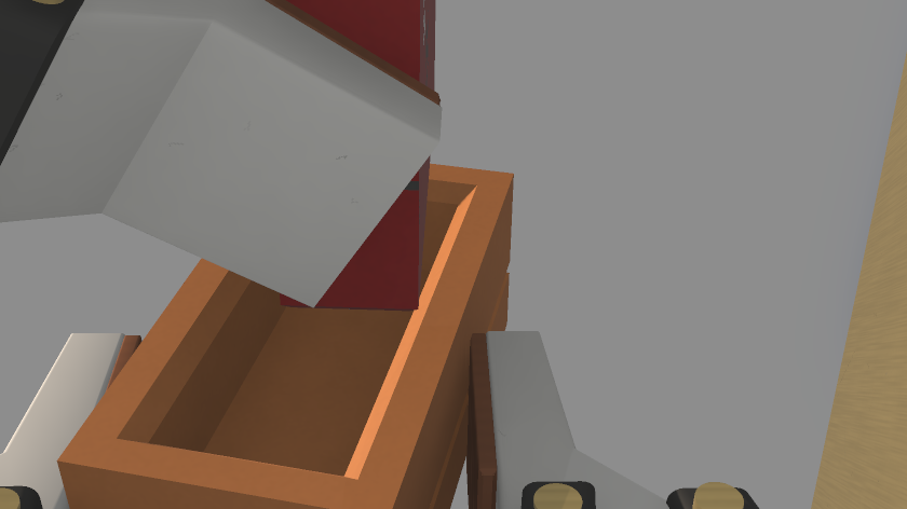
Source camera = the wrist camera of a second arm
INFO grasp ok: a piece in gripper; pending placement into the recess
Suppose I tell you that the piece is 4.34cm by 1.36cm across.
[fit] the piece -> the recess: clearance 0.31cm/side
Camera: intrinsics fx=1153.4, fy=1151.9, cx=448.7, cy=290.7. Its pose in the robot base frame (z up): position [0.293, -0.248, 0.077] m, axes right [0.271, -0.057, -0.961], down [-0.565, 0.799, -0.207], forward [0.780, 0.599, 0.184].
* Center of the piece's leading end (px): [367, 200]
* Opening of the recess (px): [323, 292]
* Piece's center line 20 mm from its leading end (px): [363, 35]
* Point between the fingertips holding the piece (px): [395, 71]
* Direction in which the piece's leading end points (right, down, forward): [-0.02, 0.81, 0.58]
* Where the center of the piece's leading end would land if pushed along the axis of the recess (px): [369, 247]
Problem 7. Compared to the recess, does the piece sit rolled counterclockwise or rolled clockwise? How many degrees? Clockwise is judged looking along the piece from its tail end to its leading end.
Counterclockwise, 11.4 degrees
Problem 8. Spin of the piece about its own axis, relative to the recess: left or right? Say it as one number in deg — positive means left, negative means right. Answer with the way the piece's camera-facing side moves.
-11.4
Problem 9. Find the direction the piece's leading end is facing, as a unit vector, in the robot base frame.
[-0.01, 1.00, -0.04]
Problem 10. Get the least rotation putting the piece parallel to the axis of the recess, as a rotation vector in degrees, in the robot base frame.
[-1, 0, -1]
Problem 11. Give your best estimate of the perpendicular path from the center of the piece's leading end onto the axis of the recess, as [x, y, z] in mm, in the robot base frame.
[-10.0, 0.1, 2.0]
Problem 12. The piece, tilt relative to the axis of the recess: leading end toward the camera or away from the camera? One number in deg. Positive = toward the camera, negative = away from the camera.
0.2
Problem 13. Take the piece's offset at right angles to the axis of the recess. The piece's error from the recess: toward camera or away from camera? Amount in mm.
Away from camera, 8.5 mm.
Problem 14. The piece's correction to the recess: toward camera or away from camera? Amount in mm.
Toward camera, 8.5 mm.
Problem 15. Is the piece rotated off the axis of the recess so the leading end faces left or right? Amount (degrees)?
Left, 0.8 degrees
